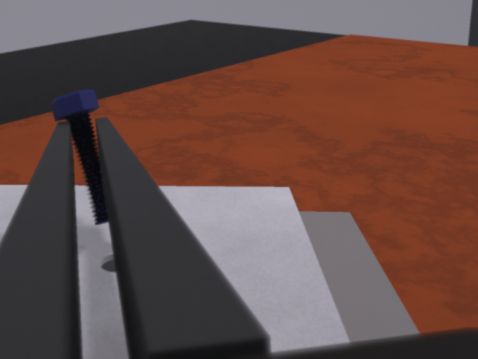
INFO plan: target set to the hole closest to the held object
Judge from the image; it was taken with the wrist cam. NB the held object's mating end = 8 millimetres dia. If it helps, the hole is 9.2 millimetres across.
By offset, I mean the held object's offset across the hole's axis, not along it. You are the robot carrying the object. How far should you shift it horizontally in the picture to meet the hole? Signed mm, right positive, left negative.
+1.6 mm
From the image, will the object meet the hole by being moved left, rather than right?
No
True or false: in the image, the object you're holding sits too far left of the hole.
True
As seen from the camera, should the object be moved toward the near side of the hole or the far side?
near
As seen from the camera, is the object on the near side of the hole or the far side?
far
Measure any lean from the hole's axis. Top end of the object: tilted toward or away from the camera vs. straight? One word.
away
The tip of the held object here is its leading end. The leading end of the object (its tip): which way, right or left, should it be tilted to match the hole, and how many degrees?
Left, 13°
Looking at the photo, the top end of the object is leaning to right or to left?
left
